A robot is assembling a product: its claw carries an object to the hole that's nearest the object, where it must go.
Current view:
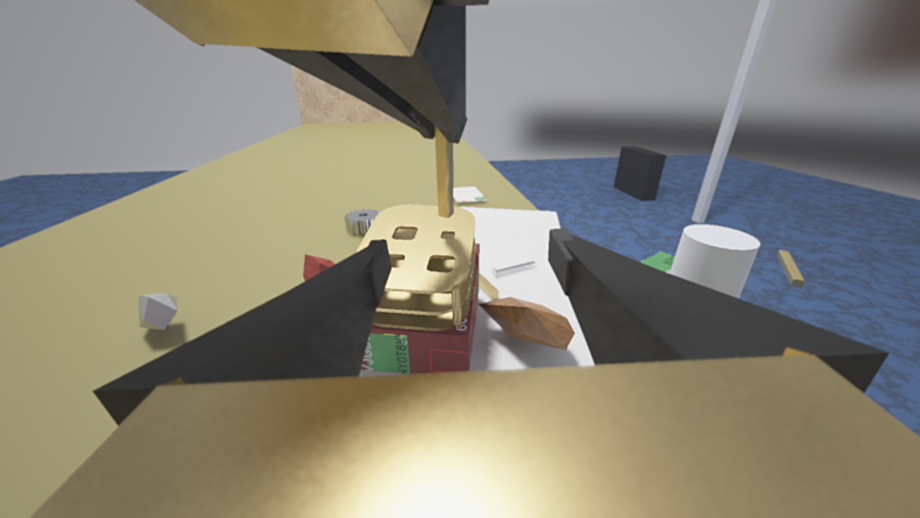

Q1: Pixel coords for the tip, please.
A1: (446,214)
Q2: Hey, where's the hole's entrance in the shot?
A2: (447,235)
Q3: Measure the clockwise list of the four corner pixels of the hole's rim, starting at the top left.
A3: (441,230), (455,231), (453,239), (439,238)
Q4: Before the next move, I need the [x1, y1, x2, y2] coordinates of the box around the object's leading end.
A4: [437, 209, 454, 218]
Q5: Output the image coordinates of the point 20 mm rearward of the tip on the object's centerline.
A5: (445,183)
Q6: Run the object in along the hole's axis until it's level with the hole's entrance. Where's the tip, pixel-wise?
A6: (447,233)
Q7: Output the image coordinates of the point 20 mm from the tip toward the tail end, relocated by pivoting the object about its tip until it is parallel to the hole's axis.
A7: (444,183)
